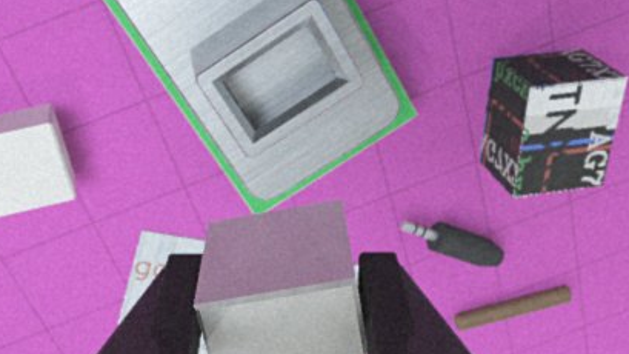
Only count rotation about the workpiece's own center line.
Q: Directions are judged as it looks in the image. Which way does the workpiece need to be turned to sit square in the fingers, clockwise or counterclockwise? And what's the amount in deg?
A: clockwise, 10°
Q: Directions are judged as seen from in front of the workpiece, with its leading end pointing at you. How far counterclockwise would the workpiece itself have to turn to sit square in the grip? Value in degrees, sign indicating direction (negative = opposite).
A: 10
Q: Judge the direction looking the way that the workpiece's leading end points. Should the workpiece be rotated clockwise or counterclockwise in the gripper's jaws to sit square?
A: clockwise
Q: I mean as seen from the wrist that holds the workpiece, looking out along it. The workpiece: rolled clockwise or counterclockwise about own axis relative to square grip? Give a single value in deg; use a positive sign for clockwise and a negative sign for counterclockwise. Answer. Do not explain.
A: -10
